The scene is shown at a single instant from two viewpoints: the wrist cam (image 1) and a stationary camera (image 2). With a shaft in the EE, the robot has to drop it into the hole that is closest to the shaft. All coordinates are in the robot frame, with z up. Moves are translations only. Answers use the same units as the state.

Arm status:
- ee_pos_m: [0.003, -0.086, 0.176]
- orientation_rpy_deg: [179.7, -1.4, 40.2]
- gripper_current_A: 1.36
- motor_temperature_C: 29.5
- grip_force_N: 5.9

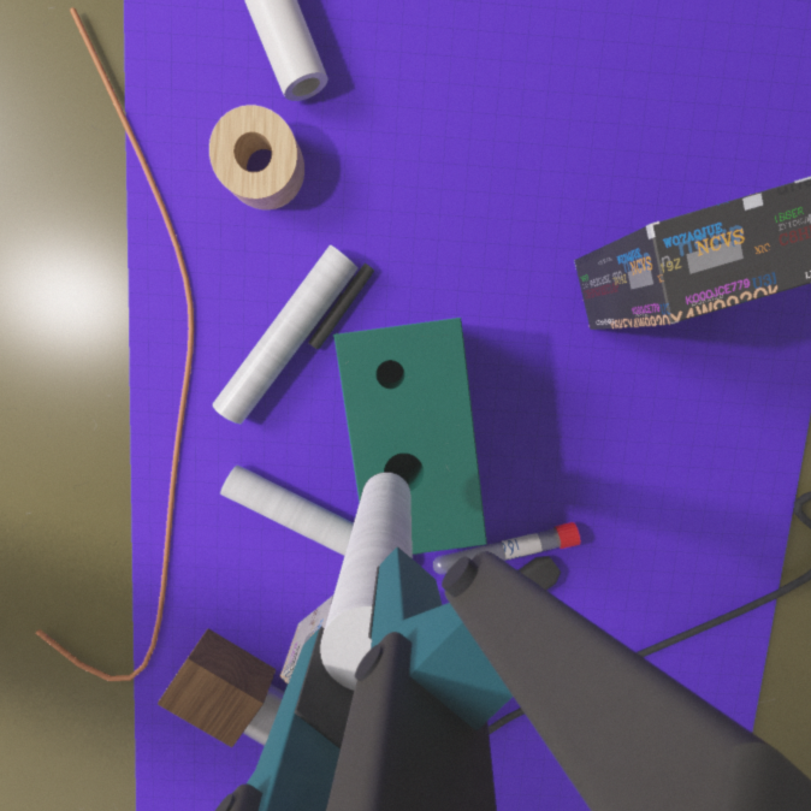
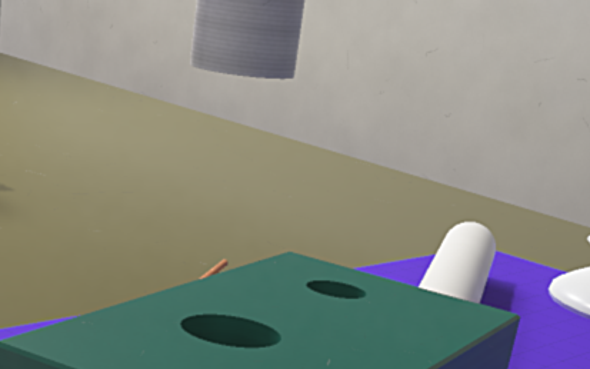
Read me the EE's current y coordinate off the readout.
-0.086 m
